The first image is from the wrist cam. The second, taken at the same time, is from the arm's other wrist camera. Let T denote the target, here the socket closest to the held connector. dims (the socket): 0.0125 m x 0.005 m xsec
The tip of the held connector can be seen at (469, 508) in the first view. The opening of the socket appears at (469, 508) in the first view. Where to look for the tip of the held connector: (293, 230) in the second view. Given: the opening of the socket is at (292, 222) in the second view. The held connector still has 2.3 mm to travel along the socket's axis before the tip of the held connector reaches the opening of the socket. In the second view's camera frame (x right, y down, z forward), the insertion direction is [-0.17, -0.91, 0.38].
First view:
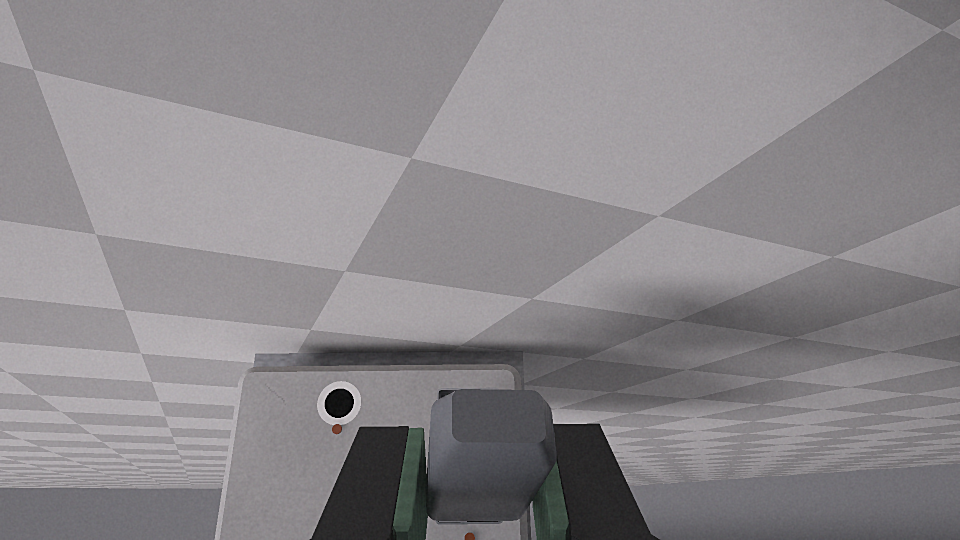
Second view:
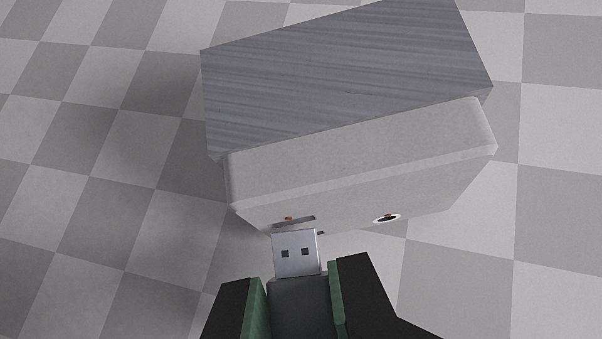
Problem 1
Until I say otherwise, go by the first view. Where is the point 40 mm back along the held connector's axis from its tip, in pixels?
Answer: (493, 431)

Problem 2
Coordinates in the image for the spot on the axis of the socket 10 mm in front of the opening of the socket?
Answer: (469, 507)

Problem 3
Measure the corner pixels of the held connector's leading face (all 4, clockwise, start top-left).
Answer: (438, 496), (500, 496), (501, 521), (437, 521)

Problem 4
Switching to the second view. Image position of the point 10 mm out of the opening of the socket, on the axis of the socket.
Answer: (298, 259)

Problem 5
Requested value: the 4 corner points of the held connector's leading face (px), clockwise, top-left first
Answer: (270, 233), (273, 232), (316, 227), (314, 227)

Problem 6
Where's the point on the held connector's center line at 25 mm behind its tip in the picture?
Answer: (305, 327)

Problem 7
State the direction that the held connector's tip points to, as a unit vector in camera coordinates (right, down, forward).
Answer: [-0.12, -0.98, 0.14]

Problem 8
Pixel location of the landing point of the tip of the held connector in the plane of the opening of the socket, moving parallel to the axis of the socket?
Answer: (292, 222)

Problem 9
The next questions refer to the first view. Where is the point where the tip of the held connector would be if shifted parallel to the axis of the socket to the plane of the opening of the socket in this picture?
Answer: (469, 509)

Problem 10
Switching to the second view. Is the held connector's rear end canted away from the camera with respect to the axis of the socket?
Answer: Yes

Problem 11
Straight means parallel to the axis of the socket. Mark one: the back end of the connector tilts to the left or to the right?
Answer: left

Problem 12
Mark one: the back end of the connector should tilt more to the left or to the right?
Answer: right
